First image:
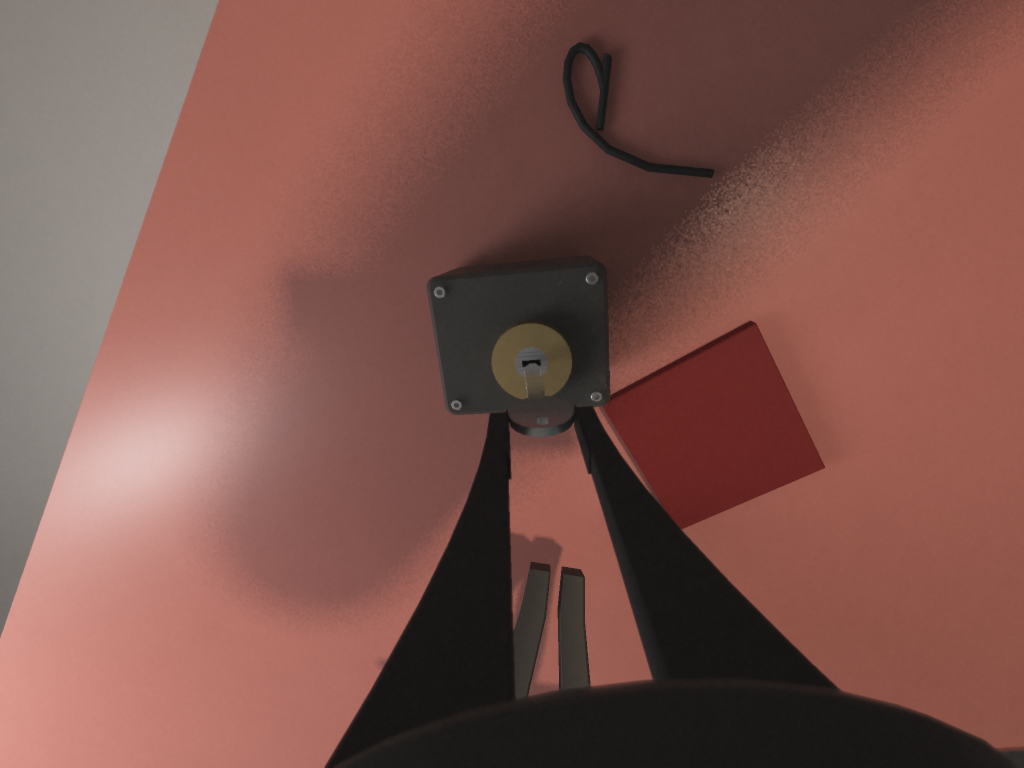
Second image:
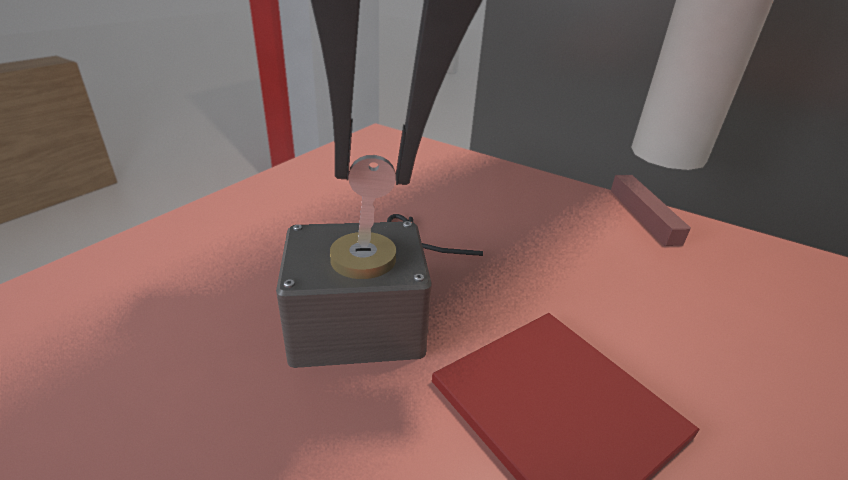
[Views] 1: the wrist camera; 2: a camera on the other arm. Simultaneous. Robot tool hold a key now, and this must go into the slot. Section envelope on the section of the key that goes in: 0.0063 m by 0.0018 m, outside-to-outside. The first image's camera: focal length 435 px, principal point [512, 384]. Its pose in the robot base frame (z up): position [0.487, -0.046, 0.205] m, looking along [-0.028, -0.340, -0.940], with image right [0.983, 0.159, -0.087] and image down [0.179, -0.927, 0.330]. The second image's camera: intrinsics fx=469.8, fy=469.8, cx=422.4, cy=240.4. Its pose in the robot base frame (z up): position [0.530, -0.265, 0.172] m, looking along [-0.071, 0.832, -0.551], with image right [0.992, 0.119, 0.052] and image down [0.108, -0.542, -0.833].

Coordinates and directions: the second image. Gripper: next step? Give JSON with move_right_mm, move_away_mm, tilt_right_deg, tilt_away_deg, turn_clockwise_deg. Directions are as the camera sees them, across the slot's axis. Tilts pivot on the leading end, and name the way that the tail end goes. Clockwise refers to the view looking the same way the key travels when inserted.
{"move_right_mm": -0.5, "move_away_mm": 0.4, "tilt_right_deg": -6, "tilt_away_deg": 6, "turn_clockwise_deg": -2}
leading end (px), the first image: [532, 365]
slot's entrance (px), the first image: [531, 363]
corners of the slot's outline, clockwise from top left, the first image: [521, 360], [540, 359], [540, 365], [522, 366]
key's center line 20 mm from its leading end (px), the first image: [536, 389]
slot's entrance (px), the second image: [363, 249]
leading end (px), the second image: [364, 246]
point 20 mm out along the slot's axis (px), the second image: [362, 211]
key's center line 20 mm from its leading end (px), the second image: [368, 210]
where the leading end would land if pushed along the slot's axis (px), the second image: [364, 250]
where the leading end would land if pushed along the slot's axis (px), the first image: [532, 364]
